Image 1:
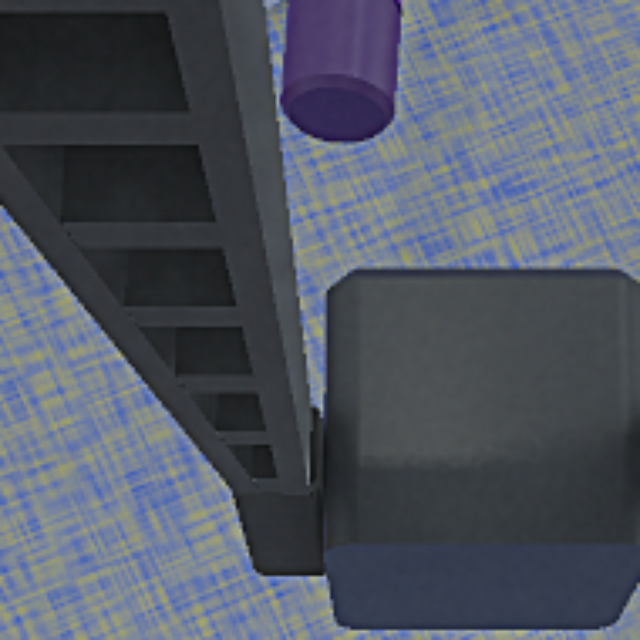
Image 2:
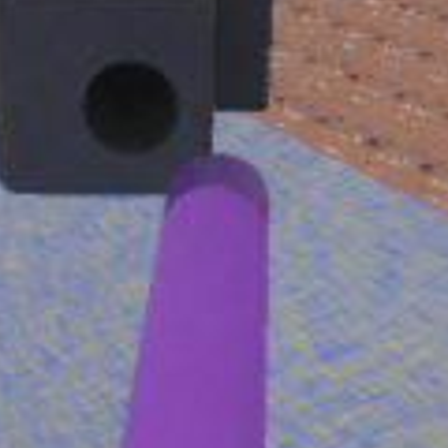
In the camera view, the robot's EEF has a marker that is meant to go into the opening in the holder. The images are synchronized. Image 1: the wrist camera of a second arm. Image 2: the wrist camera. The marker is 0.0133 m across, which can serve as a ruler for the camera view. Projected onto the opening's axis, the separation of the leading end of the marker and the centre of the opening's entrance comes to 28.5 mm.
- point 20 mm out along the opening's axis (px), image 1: [440, 175]
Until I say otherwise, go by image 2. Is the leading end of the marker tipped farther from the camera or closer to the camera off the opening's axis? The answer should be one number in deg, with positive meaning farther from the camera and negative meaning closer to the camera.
1.8
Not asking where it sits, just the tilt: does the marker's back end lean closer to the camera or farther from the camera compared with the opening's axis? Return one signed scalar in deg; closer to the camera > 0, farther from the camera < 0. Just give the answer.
1.8
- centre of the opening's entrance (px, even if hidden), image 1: [440, 343]
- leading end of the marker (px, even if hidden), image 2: [218, 200]
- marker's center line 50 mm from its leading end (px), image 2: [200, 380]
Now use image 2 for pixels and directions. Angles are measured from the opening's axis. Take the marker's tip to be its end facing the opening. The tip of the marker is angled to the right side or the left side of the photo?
It is angled to the right side.
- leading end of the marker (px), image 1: [336, 116]
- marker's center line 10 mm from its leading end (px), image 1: [343, 35]
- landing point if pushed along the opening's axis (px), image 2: [212, 123]
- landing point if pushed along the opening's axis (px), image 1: [335, 351]
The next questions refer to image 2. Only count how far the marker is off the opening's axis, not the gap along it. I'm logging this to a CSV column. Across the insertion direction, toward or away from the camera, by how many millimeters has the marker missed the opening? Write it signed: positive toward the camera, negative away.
-2
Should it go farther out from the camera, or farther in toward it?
Farther in toward the camera, 2 mm.
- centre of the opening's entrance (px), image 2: [131, 109]
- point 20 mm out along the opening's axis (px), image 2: [127, 160]
